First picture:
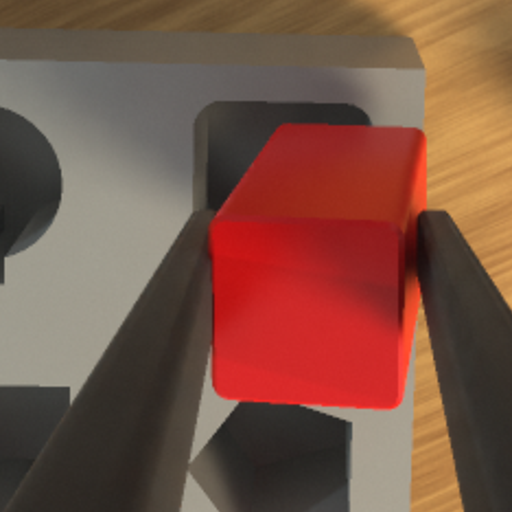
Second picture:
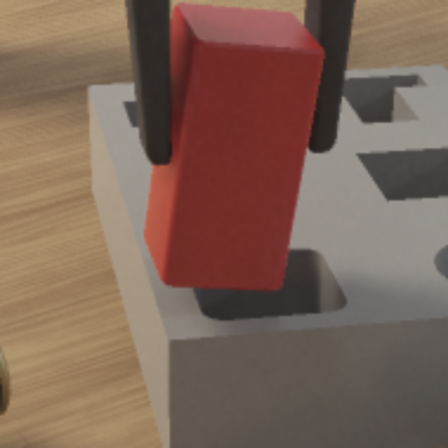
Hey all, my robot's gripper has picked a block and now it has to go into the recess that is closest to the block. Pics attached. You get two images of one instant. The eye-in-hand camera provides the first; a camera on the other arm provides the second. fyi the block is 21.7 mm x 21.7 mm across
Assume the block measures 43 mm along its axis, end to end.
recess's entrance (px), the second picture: (264, 282)
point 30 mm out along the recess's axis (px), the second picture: (267, 124)
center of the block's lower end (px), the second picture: (210, 263)
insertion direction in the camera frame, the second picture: [0.00, 0.84, 0.55]
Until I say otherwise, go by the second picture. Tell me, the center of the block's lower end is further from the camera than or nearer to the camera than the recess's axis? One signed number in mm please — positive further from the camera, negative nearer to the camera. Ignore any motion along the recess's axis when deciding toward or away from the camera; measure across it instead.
-2.3
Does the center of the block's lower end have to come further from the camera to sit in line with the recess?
yes
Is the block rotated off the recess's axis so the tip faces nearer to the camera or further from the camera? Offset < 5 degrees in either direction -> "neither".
neither
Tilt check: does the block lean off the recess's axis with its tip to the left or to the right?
left
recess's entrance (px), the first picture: (282, 189)
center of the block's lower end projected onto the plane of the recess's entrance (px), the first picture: (349, 188)
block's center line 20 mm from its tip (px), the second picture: (227, 157)
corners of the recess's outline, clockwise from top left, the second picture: (180, 256), (318, 246), (352, 310), (204, 322)
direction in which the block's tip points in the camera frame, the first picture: [0.16, -0.15, 0.98]
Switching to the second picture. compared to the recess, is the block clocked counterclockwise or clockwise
counterclockwise
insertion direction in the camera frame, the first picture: [0.01, -0.16, 0.99]
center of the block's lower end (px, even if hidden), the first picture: (350, 198)
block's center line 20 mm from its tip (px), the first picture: (332, 245)
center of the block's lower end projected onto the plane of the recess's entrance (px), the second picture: (210, 288)
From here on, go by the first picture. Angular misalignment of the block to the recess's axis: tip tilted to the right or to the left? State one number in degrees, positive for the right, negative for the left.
8.2
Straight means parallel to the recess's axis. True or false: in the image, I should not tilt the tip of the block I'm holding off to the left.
False
